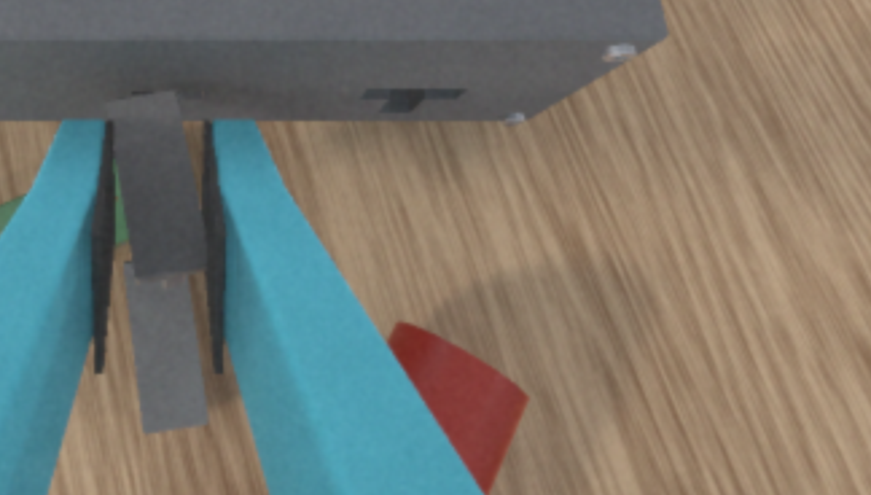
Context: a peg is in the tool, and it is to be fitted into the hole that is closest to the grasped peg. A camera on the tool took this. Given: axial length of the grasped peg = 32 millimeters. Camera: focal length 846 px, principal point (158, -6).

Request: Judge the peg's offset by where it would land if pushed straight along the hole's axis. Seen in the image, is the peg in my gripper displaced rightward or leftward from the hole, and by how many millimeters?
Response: Leftward, 5.0 mm
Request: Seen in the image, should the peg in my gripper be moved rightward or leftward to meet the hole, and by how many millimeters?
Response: Rightward, 5.0 mm
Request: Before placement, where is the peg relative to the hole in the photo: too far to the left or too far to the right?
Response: It's too far to the left.
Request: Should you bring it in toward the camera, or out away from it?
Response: Out away from it
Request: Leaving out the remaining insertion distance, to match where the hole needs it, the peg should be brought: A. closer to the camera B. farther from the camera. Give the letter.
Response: B
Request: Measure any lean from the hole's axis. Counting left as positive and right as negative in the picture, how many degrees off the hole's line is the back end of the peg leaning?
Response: -11°
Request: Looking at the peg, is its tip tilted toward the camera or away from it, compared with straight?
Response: away
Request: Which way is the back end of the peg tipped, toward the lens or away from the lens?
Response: Toward the lens
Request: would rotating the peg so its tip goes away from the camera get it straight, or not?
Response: no
